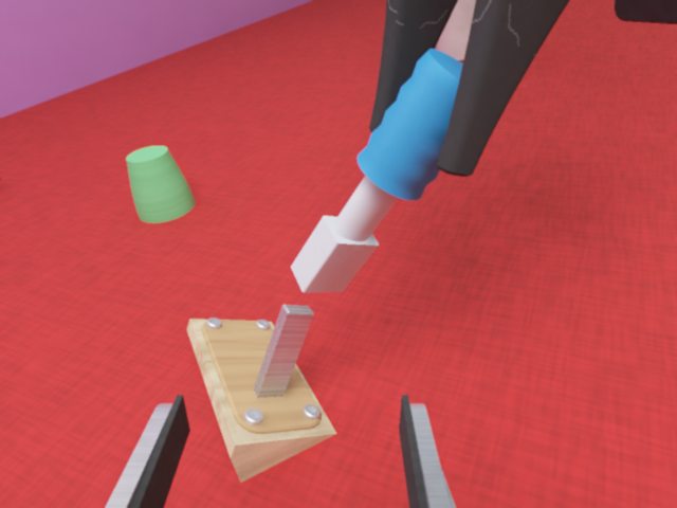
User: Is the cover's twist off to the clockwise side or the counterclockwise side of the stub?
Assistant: counterclockwise
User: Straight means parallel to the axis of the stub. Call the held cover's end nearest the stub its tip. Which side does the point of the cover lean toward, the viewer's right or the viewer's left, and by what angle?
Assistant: The viewer's left, 12°
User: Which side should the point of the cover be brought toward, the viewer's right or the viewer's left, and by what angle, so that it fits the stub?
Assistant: The viewer's right, 12°
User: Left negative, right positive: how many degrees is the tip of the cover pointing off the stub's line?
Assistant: -12°
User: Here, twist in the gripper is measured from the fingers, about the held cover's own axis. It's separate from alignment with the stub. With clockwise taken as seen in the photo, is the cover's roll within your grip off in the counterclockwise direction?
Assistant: Yes
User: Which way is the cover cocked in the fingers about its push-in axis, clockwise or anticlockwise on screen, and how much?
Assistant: anticlockwise, 7°
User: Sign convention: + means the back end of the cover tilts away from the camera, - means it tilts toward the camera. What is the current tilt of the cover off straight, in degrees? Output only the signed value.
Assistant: -16
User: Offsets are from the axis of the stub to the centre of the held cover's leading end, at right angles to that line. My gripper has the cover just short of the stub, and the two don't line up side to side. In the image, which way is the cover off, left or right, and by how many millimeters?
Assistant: Right, 2.4 mm
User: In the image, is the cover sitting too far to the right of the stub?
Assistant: Yes
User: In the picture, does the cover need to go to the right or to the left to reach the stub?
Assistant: It needs to go to the left.
